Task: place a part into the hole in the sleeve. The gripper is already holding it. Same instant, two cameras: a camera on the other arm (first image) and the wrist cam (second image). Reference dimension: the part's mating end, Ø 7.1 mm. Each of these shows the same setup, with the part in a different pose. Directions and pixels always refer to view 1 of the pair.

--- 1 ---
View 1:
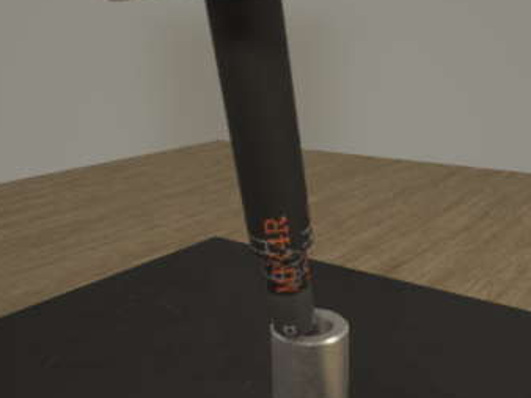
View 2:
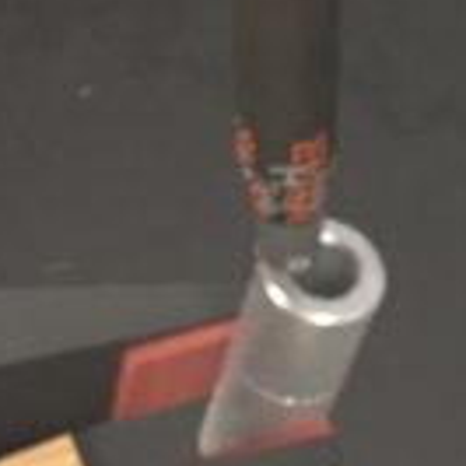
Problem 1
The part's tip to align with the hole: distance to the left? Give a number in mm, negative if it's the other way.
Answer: -2
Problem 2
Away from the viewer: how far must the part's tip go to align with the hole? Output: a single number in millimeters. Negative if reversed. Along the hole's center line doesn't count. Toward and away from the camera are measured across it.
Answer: +3
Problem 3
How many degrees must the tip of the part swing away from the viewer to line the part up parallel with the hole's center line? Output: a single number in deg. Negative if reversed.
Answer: -11
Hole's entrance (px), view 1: (309, 324)

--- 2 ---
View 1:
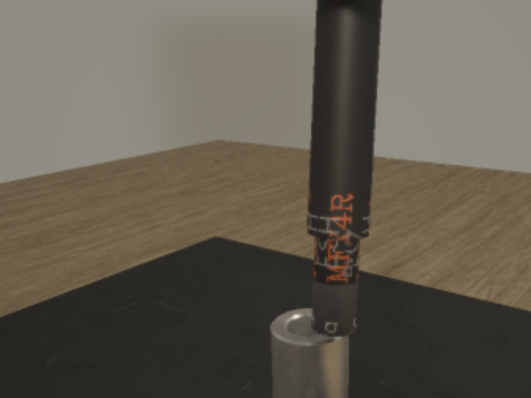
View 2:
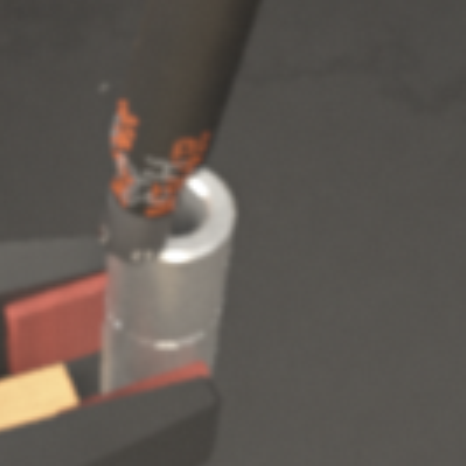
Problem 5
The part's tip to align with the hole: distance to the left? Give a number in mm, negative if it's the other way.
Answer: +4
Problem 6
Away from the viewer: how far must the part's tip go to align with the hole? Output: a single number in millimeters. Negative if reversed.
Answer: +6
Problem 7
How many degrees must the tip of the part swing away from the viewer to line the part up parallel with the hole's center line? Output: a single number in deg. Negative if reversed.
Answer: +7
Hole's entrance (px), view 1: (309, 324)

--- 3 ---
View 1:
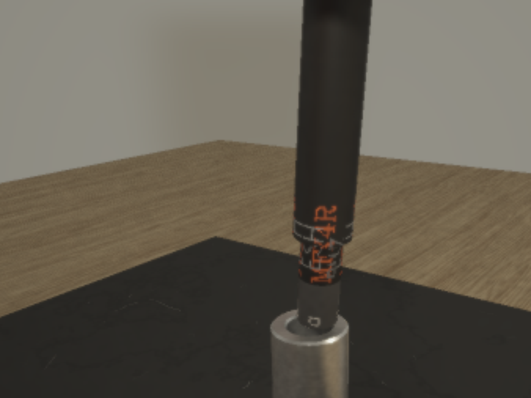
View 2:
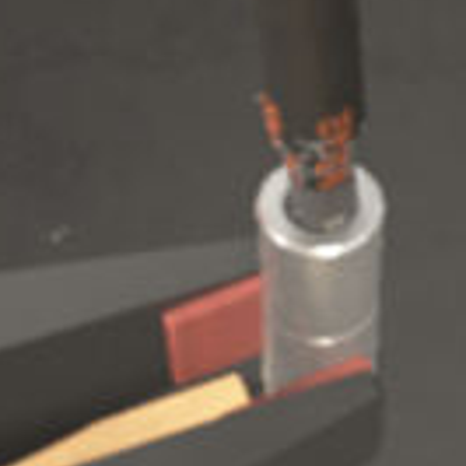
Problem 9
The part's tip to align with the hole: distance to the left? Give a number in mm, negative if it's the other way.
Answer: +1
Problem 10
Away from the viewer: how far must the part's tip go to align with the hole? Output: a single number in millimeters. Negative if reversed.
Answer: 0
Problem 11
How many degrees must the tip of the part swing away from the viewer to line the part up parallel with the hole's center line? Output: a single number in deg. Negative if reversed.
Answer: -6
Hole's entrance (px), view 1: (309, 324)

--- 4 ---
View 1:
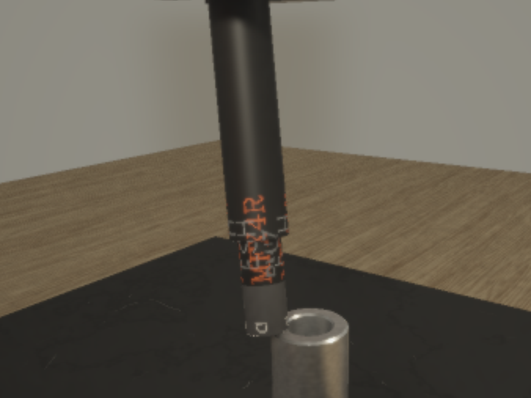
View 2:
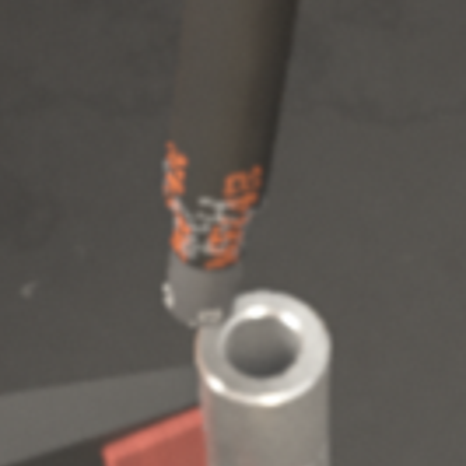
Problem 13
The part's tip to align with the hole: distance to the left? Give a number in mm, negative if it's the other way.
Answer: -7
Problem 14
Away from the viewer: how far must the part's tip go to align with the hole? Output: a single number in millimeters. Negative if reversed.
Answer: +3
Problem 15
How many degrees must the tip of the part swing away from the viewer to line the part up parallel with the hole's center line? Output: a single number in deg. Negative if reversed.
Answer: +11
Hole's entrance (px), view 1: (309, 324)
